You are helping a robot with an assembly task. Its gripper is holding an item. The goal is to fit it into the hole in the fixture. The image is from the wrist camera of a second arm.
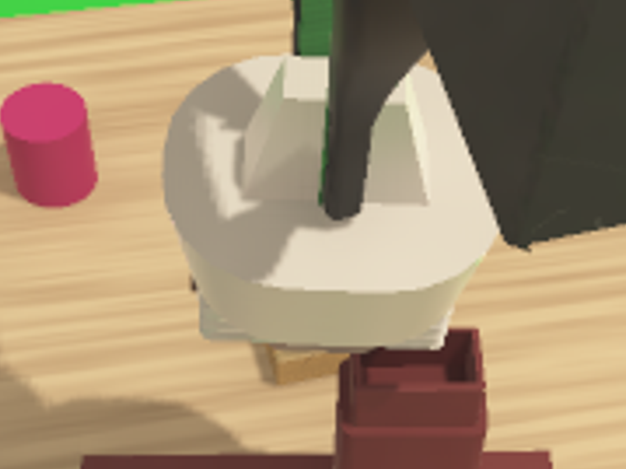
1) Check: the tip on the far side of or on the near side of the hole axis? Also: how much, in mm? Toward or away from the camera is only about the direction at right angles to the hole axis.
2.3 mm to the near side
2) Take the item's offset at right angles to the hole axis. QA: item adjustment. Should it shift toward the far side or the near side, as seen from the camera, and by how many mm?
Far side, 2.3 mm
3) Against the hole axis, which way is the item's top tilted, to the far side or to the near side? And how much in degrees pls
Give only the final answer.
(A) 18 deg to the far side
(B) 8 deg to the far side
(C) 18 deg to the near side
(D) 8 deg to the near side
D
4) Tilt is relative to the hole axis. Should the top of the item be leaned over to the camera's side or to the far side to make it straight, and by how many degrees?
To the far side, 8 degrees.
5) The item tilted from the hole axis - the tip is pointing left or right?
left
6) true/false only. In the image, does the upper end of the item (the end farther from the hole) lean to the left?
false
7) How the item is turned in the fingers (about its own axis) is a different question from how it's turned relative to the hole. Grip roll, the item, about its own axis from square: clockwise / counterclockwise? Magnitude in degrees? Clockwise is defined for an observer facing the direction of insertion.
16 deg clockwise
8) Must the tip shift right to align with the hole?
yes
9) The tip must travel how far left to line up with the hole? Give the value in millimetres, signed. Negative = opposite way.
-17.7
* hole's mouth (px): [417, 357]
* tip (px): [319, 331]
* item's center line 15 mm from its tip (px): [325, 279]
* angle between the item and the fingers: 0 deg
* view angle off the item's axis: 34 deg
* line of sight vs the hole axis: 41 deg
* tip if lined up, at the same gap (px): [421, 328]
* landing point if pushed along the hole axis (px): [318, 359]
